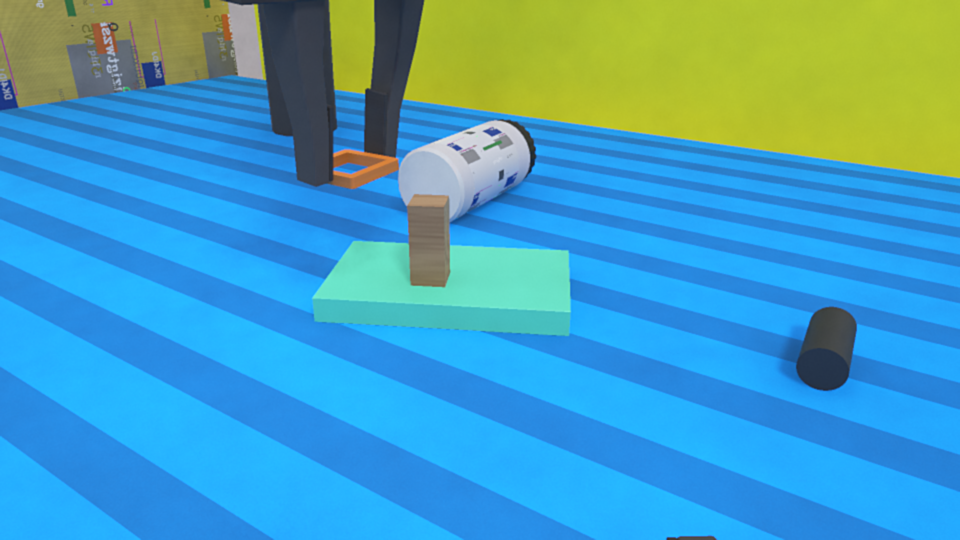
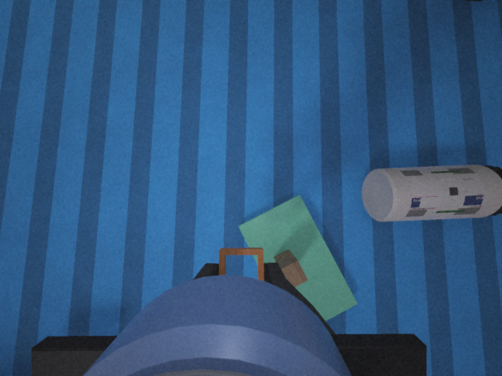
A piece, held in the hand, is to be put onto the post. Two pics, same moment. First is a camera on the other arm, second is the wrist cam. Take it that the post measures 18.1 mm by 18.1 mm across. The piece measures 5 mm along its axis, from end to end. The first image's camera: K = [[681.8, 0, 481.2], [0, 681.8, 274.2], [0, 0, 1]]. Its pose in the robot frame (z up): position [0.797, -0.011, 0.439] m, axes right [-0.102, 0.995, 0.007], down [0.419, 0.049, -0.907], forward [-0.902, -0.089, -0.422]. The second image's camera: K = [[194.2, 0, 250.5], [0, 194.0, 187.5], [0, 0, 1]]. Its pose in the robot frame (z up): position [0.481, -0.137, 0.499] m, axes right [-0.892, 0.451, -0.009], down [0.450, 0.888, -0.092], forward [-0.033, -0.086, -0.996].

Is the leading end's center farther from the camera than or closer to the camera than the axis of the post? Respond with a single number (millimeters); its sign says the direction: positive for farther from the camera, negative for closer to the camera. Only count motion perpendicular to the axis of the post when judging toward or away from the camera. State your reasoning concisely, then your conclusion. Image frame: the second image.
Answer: The second image: leading end at x=241, y=269, post at x=293, y=275
The first image: leading end at x=350, y=173, post at x=428, y=200
Let g be the gap along the axis, d the offset away from the second image's camera, and s the offset to the right in the second image
s ≈ -38.2 mm
In the second image it looks -20.7 mm out along the axis: 0.37 g + 0.89 d + 0.26 s = -20.7
In the first image it looks 12.5 mm out along the axis: 0.95 g - 0.13 d + 0.29 s = 12.5
Solving: g = 21.9 mm, d = -21.2 mm
=> -21.2
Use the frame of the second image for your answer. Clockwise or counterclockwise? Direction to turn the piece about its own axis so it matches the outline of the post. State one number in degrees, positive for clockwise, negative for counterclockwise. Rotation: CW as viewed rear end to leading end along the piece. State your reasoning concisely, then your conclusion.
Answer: Across its leading end, its midline runs from x=220, y=269 to x=263, y=269
Matched to the post, that would run from x=222, y=279 to x=261, y=259
So it's rolled about 26° clockwise
=> -26
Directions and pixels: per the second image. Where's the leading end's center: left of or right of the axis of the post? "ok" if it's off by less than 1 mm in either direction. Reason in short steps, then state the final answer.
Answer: Leading end at x=241, y=269, post at x=293, y=275
Gap along the axis ≈ 22.3 mm
Pushed straight on, it lands at x=243, y=261
Its miss has a component of 45.2 px left
Scale that way ≈ 1.18 px/mm
Offset = 45.2 / 1.18 = 38.3 mm
=> left
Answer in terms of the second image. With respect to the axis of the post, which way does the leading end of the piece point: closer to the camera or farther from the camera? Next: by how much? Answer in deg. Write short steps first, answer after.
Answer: If it were straight, the piece would be seen about 18° from end-on
It's seen about 18° from end-on
Its rear end leans 18 - 18 = 0°
=> 0 degrees
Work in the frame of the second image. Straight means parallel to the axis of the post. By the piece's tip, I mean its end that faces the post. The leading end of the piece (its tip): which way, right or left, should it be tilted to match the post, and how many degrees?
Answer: Left, 2°
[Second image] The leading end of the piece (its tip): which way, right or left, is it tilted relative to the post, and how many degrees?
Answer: Right, 2°
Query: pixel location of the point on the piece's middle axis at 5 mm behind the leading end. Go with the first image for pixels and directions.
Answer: x=348, y=162
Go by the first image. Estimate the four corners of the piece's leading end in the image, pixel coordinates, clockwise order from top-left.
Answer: x=297, y=177, x=347, y=159, x=400, y=169, x=353, y=189
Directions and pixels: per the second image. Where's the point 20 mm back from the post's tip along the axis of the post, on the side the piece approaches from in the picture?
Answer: x=299, y=284
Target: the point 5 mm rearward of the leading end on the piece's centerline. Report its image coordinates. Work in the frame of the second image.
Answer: x=241, y=272
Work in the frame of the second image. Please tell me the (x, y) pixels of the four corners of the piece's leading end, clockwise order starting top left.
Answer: x=220, y=247, x=263, y=247, x=264, y=292, x=220, y=292
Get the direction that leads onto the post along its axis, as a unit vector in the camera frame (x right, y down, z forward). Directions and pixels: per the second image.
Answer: [0.01, 0.09, 1.00]
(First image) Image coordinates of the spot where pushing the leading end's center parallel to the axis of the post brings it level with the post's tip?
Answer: x=353, y=220
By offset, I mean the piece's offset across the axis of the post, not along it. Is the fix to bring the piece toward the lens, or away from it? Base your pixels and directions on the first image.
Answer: Away from the lens, 24.7 mm.
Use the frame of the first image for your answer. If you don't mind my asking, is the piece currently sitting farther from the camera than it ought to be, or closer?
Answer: closer
